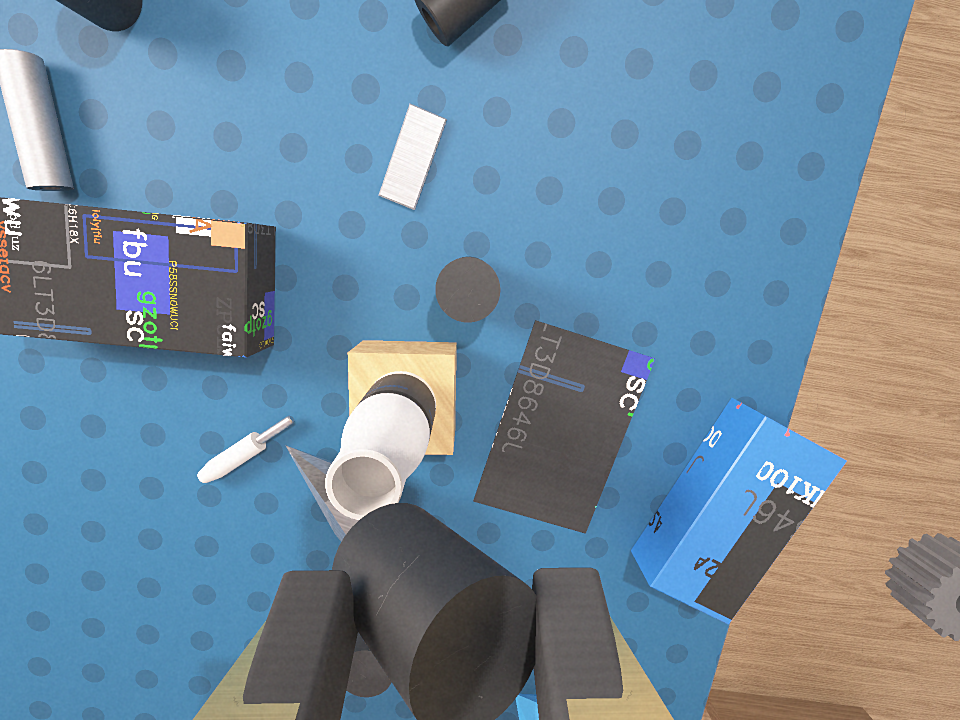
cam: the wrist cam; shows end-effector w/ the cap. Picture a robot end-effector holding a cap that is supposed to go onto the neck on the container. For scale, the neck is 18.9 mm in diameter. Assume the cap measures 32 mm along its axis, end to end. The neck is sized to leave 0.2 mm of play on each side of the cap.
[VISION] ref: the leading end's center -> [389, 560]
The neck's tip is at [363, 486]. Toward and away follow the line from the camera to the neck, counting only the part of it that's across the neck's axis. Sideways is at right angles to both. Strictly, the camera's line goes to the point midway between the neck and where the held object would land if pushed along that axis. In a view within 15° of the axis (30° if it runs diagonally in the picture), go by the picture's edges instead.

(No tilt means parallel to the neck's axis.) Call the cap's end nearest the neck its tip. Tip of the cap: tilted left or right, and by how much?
Left by 29°
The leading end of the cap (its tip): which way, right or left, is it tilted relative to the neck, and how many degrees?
Left, 29°
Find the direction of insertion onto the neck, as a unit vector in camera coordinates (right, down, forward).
[-0.02, -0.21, 0.98]
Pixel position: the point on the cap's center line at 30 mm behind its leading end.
[474, 648]
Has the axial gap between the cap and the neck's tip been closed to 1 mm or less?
no
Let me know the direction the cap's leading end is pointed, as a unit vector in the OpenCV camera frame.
[-0.56, -0.09, 0.82]
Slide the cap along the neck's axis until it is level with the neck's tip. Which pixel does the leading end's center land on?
[407, 494]
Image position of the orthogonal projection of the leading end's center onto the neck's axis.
[334, 549]
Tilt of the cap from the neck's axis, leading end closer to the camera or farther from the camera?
farther
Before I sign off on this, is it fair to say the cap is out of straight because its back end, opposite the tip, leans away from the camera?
No
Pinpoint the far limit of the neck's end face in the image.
[351, 519]
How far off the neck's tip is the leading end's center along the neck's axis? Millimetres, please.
27.0 mm
